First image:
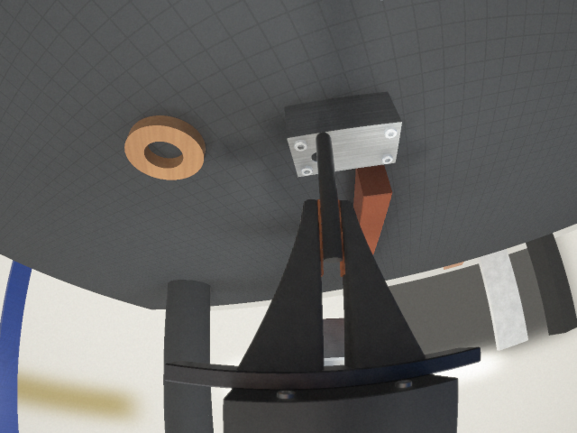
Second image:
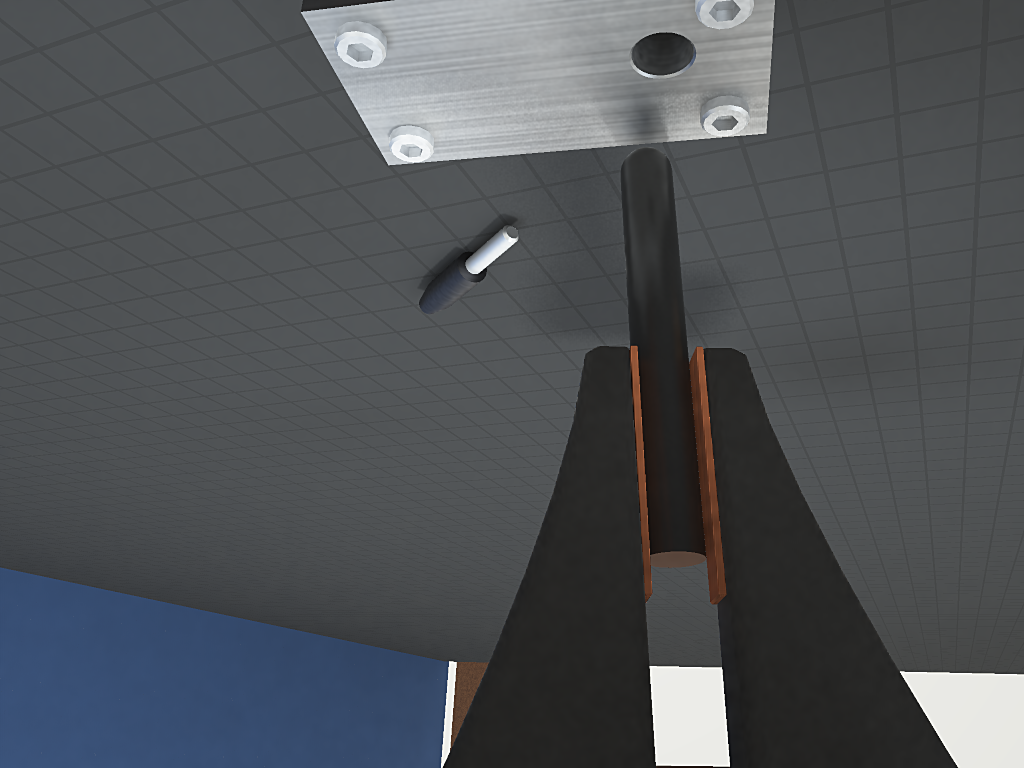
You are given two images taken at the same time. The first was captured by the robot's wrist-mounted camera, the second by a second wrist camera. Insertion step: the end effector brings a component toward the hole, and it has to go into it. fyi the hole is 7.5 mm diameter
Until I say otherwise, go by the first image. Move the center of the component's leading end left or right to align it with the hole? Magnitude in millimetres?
Left, 3.8 mm
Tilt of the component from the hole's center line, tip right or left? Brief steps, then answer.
Tip at [322, 134]
50 mm back along its center line: [331, 241]
If it were straight, that would be at [340, 236]
The difference has a component of 9.1 px left
At about 2.8 px/mm, that's 9.1 / 2.8 = 3.2 mm
Its rear end leans asin(3.2 / 50) = 4° that way, so its tip points right
Answer: Right
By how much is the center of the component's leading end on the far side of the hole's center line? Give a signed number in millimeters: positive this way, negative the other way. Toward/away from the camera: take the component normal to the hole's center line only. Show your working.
The first image: tip at [322, 134], hole at [318, 157]
The second image: tip at [644, 153], hole at [662, 56]
Let g be the gap along the axis, d the offset away from the first image's camera, and s the offset to the right in the first image
s ≈ 3.8 mm
In the first image it looks -10.0 mm out along the axis: 0.77 g + 0.64 d - 0.01 s = -10.0
In the second image it looks 12.6 mm out along the axis: 0.75 g - 0.66 d + 0.05 s = 12.6
Solving: g = 1.4 mm, d = -17.2 mm
Answer: -17.2
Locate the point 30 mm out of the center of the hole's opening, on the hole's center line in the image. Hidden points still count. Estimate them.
[326, 209]
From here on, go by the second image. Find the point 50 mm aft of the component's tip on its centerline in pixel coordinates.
[669, 497]
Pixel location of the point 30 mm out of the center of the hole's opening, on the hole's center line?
[663, 275]
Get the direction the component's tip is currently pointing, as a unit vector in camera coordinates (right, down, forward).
[0.01, -0.90, 0.43]
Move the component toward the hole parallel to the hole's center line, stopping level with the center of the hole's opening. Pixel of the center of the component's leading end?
[644, 145]
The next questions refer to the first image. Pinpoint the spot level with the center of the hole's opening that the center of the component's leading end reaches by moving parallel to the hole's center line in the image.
[322, 131]
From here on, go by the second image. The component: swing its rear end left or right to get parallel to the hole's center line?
Left
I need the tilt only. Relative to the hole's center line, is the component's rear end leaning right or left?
Right
